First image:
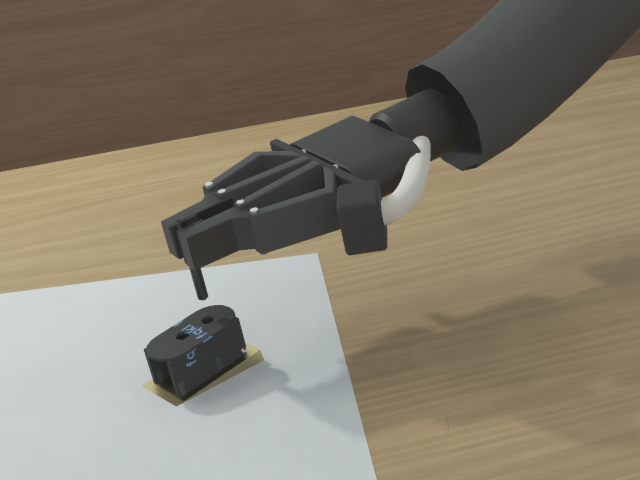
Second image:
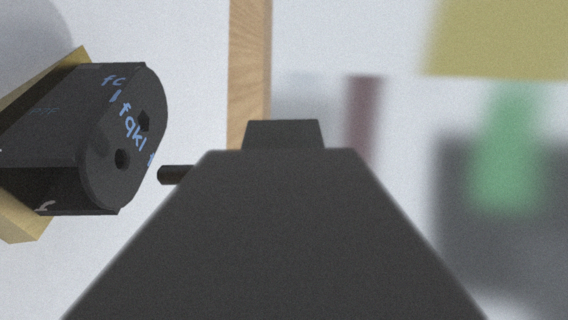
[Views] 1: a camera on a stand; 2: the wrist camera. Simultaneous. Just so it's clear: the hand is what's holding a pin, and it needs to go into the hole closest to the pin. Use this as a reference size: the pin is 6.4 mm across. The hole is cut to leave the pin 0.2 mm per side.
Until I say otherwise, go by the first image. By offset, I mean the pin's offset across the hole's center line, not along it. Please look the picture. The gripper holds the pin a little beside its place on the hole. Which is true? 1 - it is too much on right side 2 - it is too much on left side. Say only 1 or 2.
1
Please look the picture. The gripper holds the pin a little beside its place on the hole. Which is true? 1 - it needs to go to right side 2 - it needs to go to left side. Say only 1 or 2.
2
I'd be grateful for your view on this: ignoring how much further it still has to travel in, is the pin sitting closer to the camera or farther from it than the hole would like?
farther
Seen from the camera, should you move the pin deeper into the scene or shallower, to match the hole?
Shallower
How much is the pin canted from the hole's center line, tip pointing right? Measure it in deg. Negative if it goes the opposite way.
0
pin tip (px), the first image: [203, 298]
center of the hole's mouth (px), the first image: [207, 319]
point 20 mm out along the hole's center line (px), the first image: [199, 291]
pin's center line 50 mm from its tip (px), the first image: [183, 224]
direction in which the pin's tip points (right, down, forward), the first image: [0.18, 0.85, 0.49]
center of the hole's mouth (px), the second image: [122, 158]
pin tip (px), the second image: [159, 175]
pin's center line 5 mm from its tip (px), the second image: [175, 174]
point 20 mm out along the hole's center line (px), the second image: [186, 157]
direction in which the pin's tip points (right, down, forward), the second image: [-1.00, 0.02, 0.01]
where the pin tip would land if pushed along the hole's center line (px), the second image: [123, 175]
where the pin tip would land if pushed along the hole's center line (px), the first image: [207, 314]
